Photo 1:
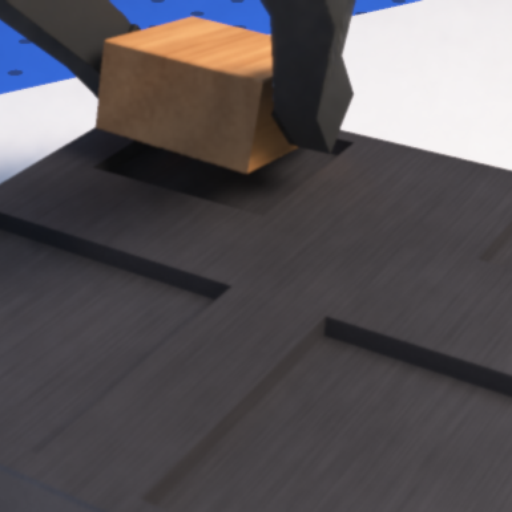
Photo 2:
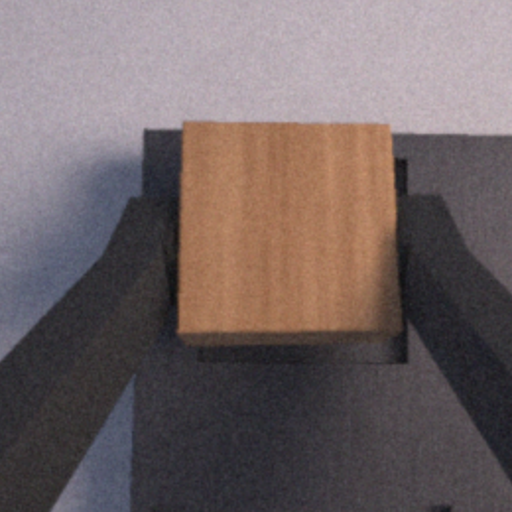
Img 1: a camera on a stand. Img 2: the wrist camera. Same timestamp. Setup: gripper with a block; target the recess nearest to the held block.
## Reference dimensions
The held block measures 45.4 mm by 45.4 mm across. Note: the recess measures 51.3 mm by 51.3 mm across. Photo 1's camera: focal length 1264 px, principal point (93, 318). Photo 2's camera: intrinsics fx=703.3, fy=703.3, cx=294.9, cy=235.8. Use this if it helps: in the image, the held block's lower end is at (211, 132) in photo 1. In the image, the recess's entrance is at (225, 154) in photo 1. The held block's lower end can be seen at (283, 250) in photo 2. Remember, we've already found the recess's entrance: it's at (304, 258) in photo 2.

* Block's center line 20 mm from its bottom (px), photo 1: (222, 60)
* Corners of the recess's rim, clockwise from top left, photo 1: (92, 167), (193, 103), (354, 142), (263, 216)
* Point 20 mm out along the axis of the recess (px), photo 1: (227, 84)
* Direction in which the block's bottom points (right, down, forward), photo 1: [-0.10, 0.89, 0.44]
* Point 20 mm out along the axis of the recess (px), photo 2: (308, 250)
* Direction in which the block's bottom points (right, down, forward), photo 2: [-0.07, 0.26, 0.96]
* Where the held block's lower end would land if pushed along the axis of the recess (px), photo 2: (282, 251)
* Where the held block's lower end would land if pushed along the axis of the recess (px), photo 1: (210, 148)
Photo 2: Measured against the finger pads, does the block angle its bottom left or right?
Left
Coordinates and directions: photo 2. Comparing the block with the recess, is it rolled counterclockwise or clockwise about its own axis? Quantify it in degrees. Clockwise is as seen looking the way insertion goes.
Counterclockwise, 1°
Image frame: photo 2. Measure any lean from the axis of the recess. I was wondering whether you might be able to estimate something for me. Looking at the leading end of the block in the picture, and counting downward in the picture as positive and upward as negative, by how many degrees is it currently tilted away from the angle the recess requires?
+9°
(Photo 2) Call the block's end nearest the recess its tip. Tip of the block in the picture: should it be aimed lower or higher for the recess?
higher
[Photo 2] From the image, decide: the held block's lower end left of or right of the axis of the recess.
Left
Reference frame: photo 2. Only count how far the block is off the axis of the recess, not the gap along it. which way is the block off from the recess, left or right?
left
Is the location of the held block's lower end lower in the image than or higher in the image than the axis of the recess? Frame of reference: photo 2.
Higher
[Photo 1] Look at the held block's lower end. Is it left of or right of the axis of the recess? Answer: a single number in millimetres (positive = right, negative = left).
-4
